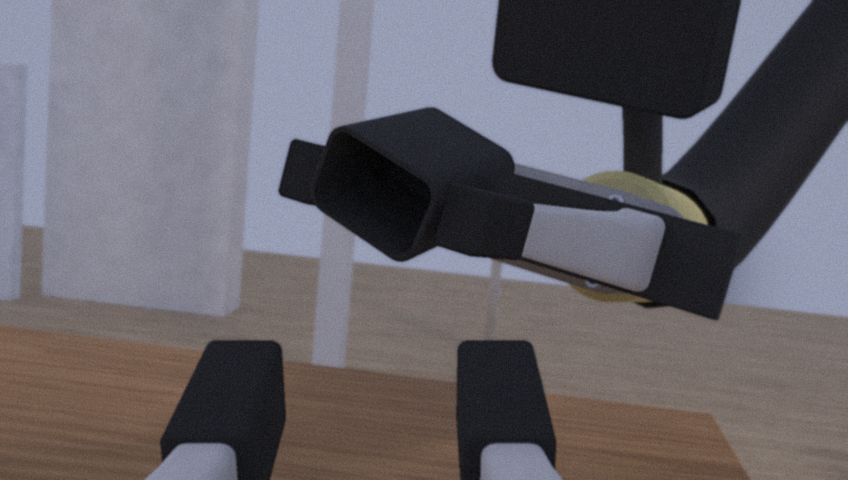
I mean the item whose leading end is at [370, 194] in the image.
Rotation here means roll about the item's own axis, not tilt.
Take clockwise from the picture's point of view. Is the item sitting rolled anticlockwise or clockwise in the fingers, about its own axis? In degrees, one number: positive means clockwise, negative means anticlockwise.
17

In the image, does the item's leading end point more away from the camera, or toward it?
Toward

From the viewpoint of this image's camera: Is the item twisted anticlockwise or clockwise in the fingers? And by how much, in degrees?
17° clockwise
